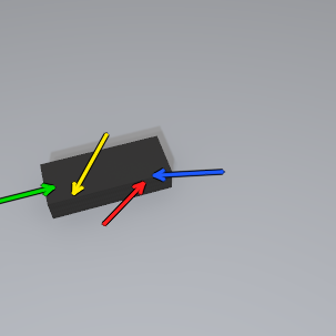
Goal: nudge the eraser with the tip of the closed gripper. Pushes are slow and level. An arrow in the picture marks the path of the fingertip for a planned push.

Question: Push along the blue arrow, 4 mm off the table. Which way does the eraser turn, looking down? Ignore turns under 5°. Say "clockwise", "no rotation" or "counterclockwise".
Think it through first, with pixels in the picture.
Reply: The push goes from [222, 171] to [154, 175].
In the picture, it goes mostly left.
The center of mass is at [106, 176].
The push's line passes through the center of mass.
Pushing left, through the center of mass, slides it with almost no turn.
Answer: no rotation
